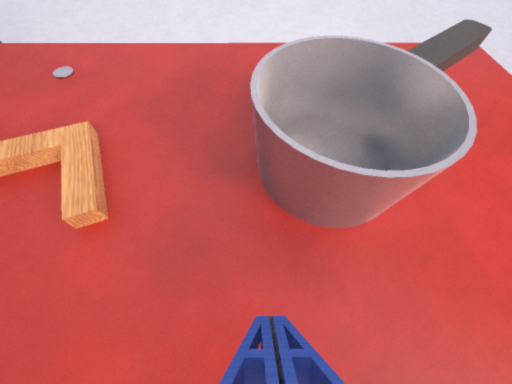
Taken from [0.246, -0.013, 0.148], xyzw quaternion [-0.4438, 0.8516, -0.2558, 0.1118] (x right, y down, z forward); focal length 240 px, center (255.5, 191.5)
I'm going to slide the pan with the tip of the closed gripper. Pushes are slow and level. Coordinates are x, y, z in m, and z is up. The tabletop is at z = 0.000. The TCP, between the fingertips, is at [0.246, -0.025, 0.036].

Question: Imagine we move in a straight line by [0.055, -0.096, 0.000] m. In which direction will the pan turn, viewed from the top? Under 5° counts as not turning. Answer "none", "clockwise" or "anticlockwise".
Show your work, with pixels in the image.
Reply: The push goes from [270, 323] to [336, 144].
In the image, it goes mostly up.
The center of mass is at [341, 137]. Projected to the push's height, it's at [345, 128].
The push's line passes through the center of mass.
Pushing up, through the center of mass, slides it with almost no turn.
Answer: none
